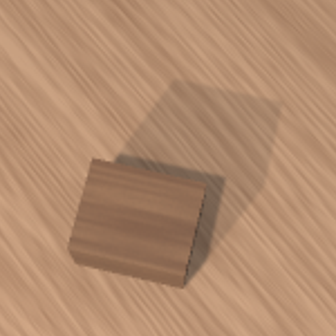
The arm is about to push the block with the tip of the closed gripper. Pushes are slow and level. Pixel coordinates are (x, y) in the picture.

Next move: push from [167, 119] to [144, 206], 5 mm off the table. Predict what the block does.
It slides along with almost no turn.
